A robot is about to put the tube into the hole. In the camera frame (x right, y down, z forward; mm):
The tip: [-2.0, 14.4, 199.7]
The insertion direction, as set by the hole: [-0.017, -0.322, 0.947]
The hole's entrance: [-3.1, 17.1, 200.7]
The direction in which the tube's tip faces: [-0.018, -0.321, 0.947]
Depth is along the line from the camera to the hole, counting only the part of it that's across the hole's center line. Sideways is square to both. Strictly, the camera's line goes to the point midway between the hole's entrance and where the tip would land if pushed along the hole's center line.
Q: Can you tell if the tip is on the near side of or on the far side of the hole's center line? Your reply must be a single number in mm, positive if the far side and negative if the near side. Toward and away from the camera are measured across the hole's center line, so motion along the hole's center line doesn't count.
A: -2.9
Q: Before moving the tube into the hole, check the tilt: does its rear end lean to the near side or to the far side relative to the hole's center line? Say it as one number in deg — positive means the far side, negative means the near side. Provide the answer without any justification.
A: 0
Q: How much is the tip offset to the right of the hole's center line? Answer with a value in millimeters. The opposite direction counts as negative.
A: +1.1
